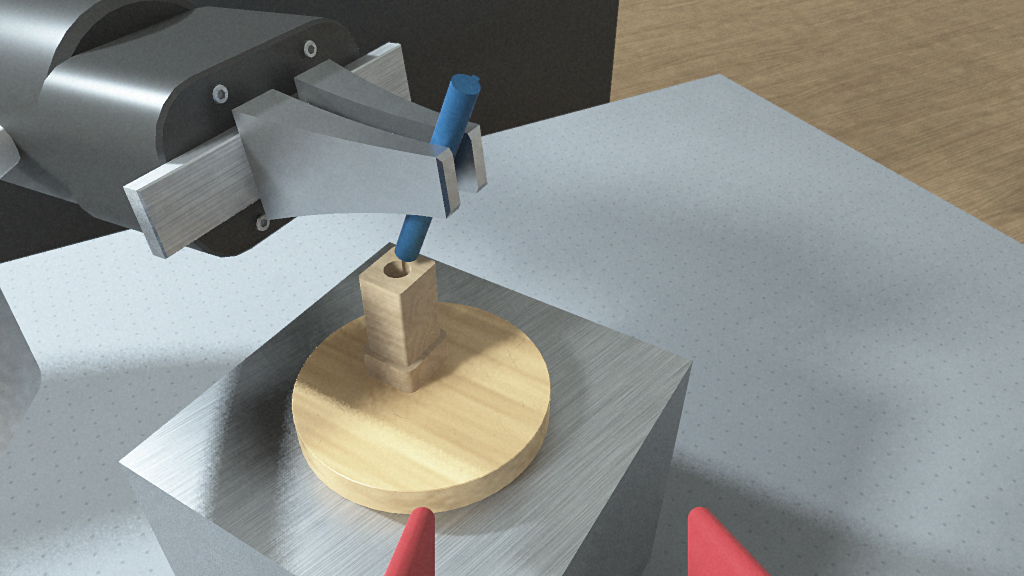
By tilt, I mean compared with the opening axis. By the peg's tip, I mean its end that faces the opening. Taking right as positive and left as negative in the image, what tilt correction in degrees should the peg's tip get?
16°

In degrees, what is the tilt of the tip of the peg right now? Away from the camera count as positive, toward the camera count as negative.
+15°

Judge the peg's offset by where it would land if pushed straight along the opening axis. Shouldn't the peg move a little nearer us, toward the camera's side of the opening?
Yes

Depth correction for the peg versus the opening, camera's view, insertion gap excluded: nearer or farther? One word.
nearer

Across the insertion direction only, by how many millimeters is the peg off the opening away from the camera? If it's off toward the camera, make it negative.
+3.1 mm

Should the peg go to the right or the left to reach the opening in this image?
The left

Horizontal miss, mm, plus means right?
3.1 mm

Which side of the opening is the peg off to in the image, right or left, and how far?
Right, 3.1 mm
